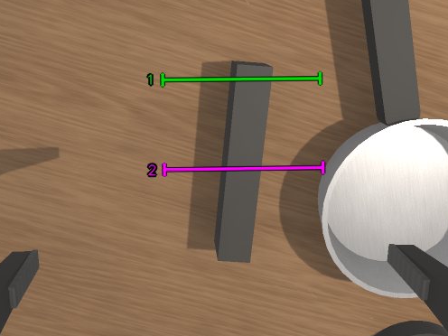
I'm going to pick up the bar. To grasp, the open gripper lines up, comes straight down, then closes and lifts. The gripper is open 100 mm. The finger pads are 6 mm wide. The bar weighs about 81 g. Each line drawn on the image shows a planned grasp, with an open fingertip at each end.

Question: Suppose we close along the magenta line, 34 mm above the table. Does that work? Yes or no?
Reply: No
